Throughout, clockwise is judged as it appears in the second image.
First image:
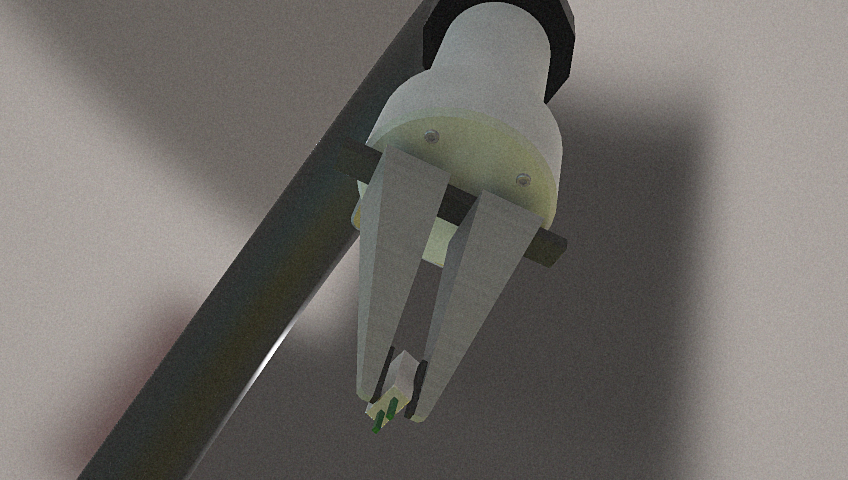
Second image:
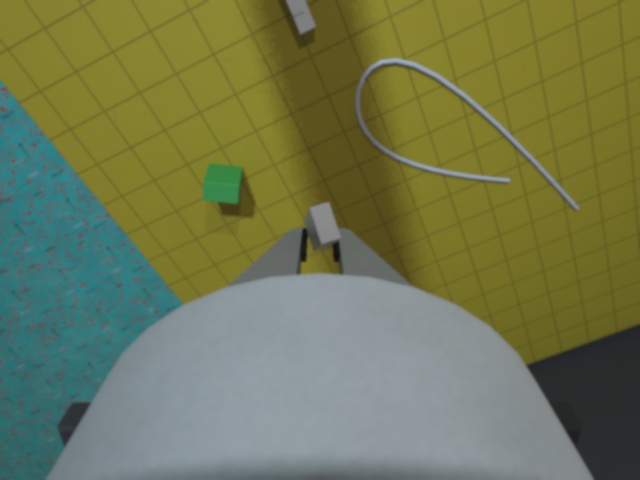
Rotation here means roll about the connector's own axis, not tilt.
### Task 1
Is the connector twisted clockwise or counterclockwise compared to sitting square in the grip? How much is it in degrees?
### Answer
18.4° counterclockwise
